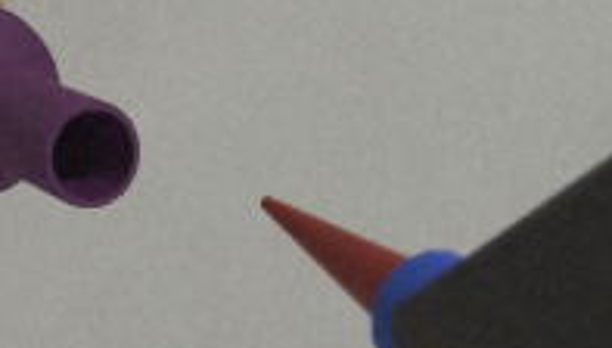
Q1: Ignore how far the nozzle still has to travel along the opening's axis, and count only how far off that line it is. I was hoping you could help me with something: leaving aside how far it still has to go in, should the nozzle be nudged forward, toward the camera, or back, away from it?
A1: forward
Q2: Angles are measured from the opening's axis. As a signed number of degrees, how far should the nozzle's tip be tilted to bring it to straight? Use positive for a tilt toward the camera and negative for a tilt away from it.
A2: +3°
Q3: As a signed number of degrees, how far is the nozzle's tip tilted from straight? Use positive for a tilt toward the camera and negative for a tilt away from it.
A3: -3°
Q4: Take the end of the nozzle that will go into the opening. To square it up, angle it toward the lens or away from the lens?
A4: Toward the lens
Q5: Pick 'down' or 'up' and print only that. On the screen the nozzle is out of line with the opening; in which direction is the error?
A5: up
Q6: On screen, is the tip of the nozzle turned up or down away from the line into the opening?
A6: up
